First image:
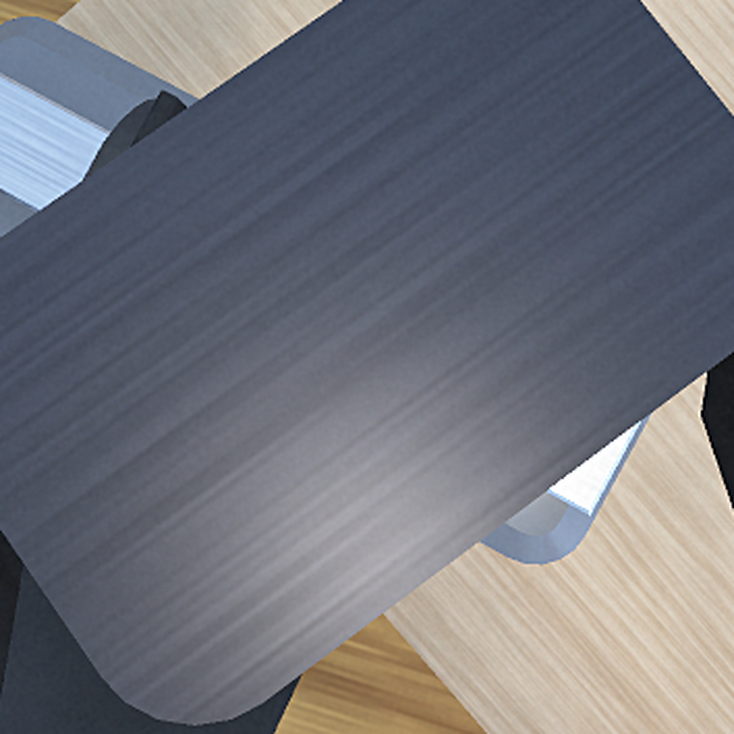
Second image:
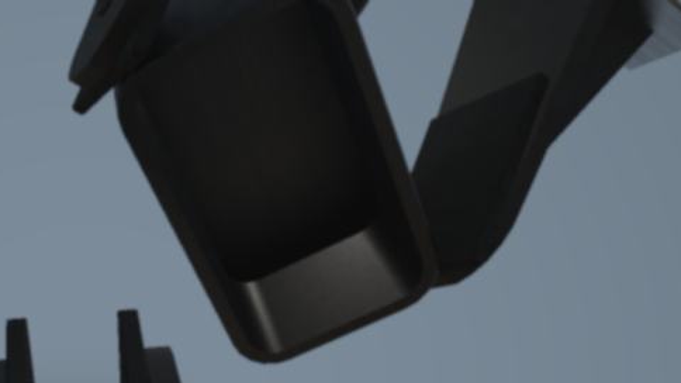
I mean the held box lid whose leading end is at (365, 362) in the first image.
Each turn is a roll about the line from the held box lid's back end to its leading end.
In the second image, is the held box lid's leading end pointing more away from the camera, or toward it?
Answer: toward
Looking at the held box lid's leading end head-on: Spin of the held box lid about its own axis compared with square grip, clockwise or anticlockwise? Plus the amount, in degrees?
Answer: clockwise, 32°
